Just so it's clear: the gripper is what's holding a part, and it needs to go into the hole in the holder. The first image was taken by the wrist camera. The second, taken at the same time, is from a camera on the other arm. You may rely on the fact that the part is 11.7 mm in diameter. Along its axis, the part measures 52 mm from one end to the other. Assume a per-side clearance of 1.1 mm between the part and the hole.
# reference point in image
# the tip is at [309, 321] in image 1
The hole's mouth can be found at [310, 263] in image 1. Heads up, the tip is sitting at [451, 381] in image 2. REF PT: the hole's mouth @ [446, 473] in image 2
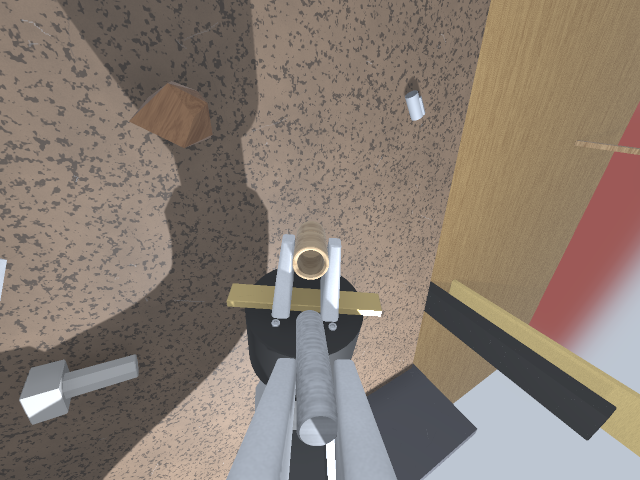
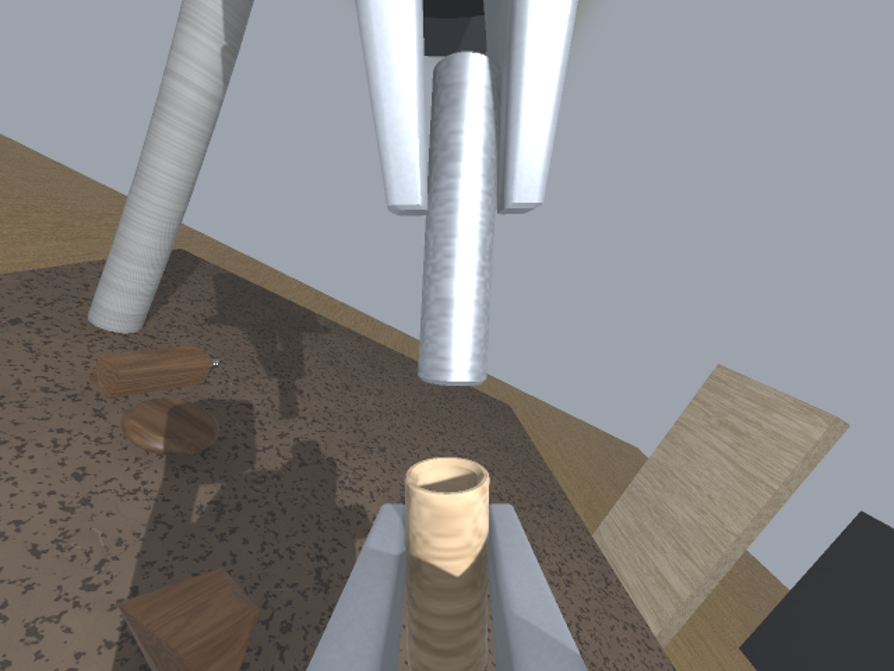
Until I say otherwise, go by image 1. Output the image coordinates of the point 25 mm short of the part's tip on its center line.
[312, 360]

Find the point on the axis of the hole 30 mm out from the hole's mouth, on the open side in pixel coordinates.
[310, 296]

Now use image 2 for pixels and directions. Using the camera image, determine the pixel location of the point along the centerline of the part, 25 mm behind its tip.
[459, 234]

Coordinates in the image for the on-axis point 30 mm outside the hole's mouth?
[446, 337]

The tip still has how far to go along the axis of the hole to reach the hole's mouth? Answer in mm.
24.4 mm

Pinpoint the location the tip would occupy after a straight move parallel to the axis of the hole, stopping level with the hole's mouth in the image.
[451, 515]

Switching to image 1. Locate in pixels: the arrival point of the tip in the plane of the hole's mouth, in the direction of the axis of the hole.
[309, 291]

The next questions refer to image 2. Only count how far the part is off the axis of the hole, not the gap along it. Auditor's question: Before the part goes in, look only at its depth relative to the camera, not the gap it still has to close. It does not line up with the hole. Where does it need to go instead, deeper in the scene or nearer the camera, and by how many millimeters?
Deeper in the scene, 16.1 mm

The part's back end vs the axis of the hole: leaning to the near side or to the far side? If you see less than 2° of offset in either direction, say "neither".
Far side

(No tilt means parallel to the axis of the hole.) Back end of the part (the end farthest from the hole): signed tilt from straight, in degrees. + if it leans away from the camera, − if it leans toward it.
5°

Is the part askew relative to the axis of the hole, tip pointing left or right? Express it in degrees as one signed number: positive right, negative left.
-3

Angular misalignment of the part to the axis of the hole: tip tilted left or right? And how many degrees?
Left, 3°

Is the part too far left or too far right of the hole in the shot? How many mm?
Right, 0.9 mm

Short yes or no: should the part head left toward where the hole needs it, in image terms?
Yes
